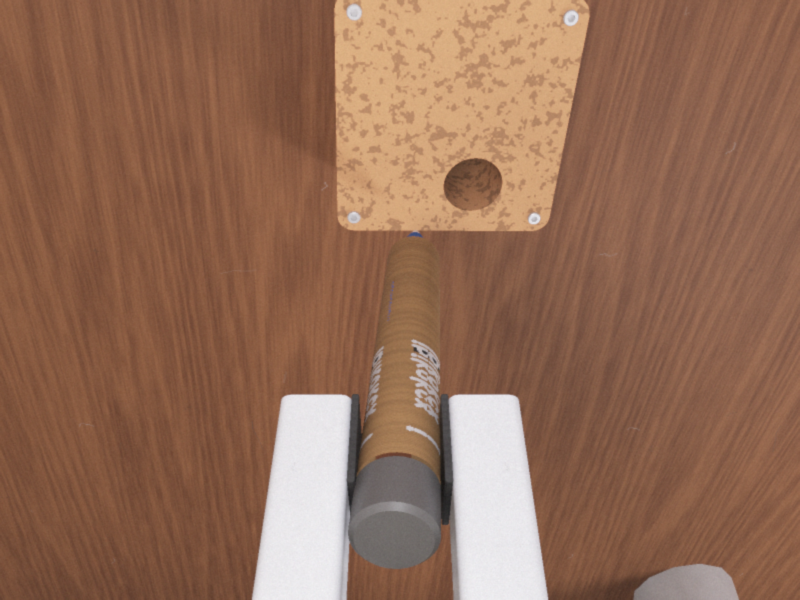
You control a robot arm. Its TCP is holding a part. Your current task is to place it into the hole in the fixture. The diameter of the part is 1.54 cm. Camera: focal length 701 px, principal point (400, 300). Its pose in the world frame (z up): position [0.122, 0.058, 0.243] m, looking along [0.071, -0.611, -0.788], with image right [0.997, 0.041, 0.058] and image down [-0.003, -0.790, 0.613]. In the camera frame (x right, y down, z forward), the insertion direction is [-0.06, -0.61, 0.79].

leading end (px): (415, 232)
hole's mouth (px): (472, 185)
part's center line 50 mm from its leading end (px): (410, 308)
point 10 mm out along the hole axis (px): (477, 200)
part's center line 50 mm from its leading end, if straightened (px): (429, 332)
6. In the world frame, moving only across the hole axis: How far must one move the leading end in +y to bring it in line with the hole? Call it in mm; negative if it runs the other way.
10
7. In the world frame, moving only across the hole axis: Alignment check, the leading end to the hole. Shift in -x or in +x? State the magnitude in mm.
+x, 19 mm
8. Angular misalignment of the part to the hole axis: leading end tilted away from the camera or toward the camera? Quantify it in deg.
away, 10 degrees
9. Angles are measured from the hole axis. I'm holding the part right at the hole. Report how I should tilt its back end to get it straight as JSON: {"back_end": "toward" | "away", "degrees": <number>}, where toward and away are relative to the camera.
{"back_end": "away", "degrees": 10}
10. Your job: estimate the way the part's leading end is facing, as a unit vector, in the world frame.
[0.11, -0.15, -0.98]
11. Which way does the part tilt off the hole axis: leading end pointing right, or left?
right
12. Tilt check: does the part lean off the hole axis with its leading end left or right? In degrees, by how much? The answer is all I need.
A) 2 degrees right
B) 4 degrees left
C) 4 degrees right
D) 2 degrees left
C
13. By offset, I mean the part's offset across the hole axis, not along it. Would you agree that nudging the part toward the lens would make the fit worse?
No
